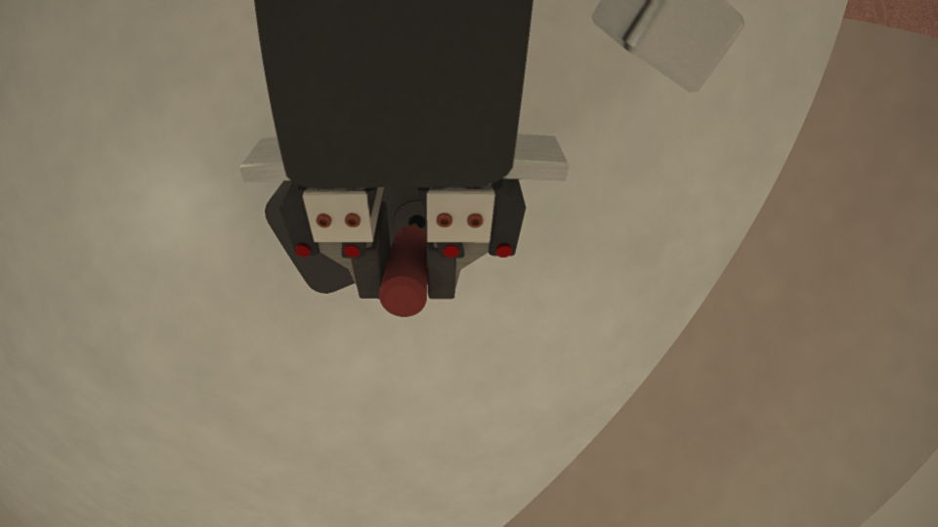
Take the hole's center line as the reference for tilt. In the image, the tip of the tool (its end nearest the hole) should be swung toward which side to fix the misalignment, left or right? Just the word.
left
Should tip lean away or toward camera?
toward
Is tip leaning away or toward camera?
away
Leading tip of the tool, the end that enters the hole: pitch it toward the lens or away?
Toward the lens
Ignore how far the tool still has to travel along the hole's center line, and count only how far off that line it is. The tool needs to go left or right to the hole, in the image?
Right
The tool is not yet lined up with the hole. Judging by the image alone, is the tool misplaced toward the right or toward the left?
Toward the left
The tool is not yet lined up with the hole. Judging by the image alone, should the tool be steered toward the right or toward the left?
Toward the right
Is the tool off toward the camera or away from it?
toward
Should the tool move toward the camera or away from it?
away
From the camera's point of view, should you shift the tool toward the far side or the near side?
The far side
